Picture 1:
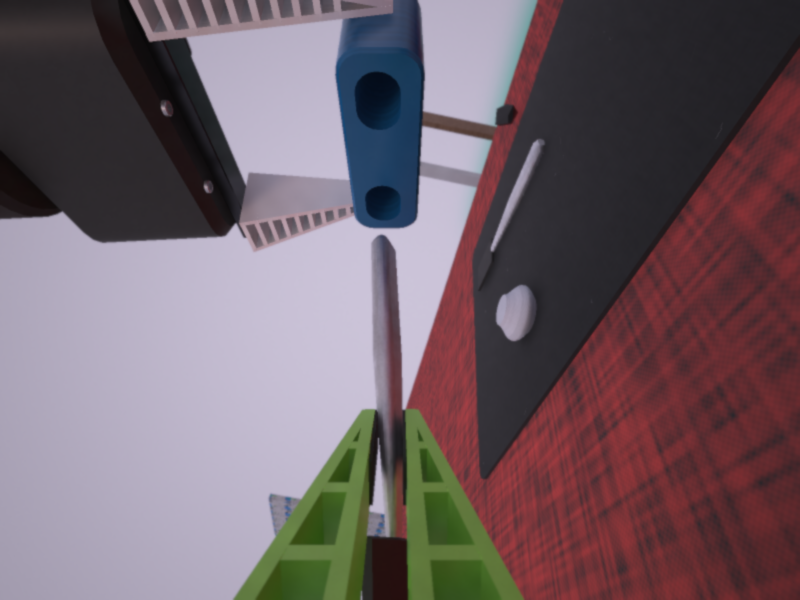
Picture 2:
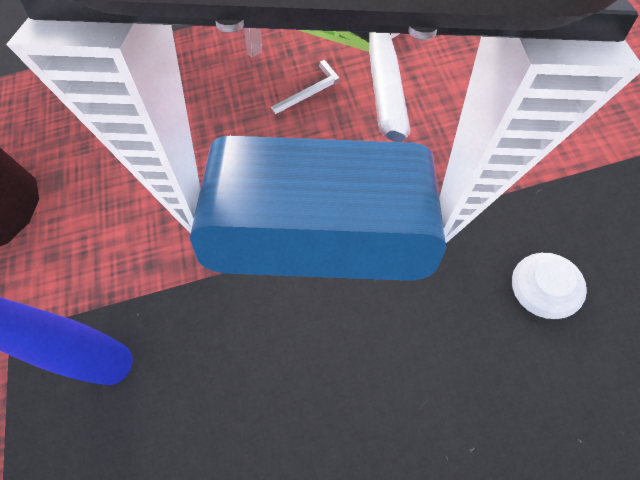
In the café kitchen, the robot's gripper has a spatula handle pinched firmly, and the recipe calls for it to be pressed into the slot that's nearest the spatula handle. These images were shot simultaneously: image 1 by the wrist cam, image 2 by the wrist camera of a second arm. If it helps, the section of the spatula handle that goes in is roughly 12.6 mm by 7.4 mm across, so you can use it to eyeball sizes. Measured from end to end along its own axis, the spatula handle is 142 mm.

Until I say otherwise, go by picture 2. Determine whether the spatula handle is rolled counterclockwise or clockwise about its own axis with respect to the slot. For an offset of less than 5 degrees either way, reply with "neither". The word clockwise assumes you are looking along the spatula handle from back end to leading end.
counterclockwise
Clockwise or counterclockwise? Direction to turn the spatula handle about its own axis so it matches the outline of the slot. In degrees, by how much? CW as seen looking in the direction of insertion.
clockwise, 24.2 degrees
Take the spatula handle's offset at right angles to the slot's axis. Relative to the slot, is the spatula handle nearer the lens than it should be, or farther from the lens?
Farther
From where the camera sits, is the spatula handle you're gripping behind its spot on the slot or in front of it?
Behind
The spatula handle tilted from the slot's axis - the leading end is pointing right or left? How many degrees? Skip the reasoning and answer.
right, 2.5 degrees
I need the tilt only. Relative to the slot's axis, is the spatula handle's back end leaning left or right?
left
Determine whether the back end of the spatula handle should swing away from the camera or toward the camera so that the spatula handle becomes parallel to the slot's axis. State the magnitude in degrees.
toward, 2.5 degrees
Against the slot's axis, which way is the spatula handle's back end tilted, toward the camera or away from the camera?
away
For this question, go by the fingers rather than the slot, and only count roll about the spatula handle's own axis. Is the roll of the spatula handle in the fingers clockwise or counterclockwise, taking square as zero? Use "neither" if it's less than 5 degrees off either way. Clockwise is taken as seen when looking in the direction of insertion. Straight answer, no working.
counterclockwise
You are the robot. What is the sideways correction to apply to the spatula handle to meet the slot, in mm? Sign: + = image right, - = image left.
-5 mm
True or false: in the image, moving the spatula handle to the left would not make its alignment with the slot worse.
True
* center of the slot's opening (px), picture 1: [383, 204]
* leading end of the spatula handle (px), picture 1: [383, 240]
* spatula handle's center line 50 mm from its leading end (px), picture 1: [387, 355]
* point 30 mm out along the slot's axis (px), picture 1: [381, 263]
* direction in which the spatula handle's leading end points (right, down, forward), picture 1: [-0.05, -0.83, 0.55]
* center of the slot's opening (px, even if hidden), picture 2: [384, 165]
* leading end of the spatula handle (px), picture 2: [395, 136]
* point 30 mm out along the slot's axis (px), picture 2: [380, 108]
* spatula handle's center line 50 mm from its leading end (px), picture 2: [383, 59]
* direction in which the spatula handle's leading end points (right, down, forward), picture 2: [0.00, 0.81, -0.59]
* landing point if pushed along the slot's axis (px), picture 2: [398, 166]
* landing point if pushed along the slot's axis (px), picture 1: [384, 212]
